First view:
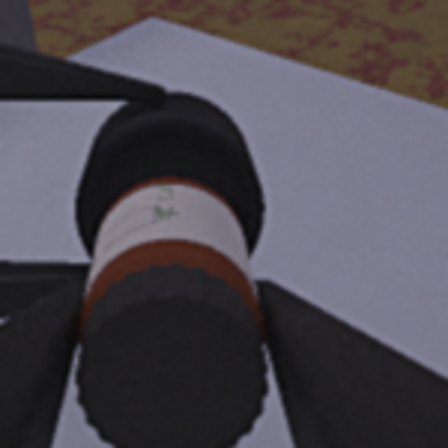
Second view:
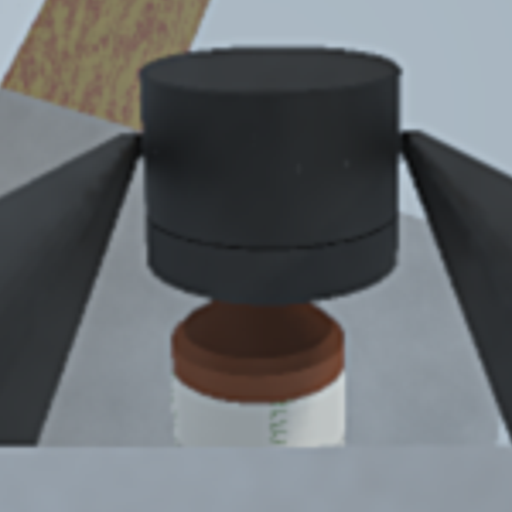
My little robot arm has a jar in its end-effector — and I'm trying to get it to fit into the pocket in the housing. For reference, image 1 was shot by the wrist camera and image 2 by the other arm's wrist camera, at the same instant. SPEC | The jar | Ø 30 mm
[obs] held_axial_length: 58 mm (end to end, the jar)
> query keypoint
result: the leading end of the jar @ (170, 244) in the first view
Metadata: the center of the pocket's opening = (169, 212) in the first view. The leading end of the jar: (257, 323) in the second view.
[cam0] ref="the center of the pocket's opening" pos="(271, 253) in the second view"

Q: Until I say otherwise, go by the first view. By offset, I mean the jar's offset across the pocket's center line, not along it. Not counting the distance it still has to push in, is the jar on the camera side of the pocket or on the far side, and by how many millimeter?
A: On the far side, 2.6 mm.

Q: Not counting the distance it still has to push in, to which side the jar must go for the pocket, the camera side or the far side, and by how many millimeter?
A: To the camera side, 2.6 mm.

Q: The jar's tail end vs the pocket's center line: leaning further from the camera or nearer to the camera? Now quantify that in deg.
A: 0°
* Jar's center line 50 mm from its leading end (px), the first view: (171, 359)
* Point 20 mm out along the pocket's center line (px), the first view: (169, 244)
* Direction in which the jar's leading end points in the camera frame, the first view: [0.02, -0.35, 0.94]
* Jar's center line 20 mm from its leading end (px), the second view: (259, 428)
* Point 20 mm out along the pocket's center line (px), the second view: (273, 362)
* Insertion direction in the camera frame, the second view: [-0.02, -0.97, -0.23]
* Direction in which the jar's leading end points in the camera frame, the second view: [-0.02, -0.97, -0.23]
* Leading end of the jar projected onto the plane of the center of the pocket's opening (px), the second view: (256, 253)
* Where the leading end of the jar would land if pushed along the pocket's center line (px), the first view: (170, 223)

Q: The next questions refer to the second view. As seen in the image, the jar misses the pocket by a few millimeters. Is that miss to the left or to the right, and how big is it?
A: To the left, 2.6 mm
